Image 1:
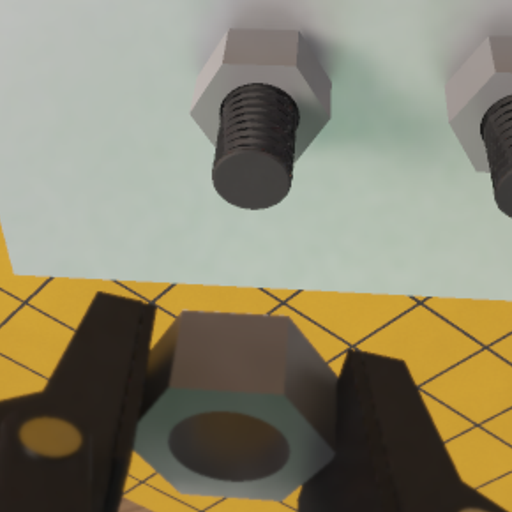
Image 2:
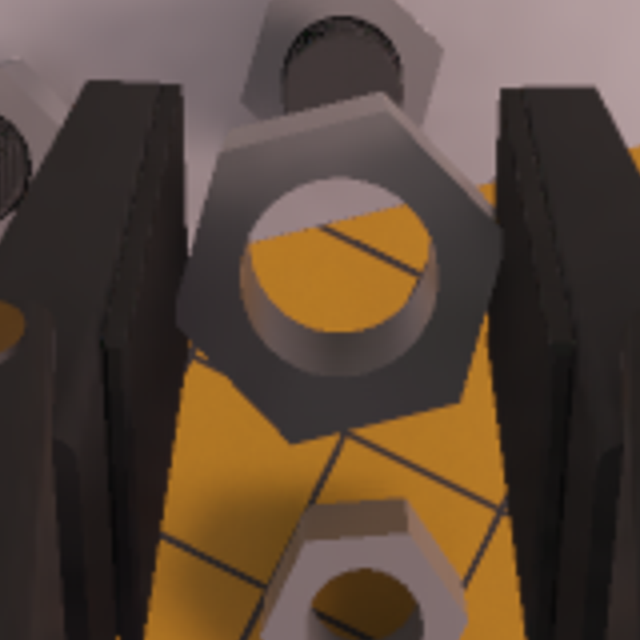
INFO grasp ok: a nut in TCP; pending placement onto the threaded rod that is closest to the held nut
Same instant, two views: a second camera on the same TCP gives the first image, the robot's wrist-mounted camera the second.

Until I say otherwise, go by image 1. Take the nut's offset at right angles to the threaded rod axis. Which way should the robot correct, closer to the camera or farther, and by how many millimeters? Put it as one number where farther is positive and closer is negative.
+5.7 mm
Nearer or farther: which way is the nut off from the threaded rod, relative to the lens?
Nearer
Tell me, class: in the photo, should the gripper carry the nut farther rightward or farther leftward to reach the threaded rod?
It should carry it farther leftward.
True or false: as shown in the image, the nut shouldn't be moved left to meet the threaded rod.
False
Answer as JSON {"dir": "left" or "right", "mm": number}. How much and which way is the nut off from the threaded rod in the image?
{"dir": "right", "mm": 1.0}
